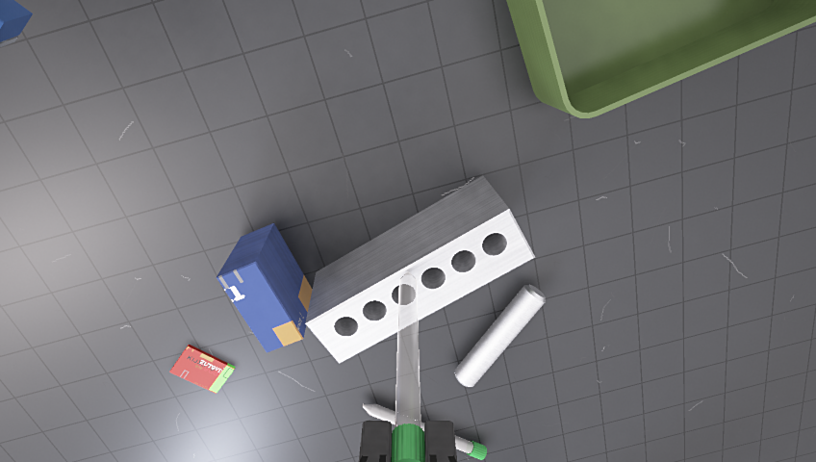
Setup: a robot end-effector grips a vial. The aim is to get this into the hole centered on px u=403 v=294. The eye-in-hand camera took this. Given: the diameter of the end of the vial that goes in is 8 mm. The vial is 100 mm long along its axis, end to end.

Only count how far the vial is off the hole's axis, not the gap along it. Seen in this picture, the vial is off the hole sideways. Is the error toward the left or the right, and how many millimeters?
Toward the right, 4 mm
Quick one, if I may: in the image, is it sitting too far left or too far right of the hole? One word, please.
right
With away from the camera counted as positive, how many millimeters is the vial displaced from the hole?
-11 mm
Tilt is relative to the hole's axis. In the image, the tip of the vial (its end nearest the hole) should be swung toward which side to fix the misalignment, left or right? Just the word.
left
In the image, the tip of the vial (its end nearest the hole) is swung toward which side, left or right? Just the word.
right
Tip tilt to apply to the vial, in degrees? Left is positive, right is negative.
+5°
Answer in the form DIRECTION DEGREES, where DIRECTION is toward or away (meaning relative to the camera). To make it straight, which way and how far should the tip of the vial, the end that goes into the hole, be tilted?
away 4
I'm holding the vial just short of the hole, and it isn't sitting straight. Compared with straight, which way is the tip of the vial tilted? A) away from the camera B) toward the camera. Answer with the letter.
B
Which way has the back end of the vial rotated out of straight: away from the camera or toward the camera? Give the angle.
Away from the camera, 4°
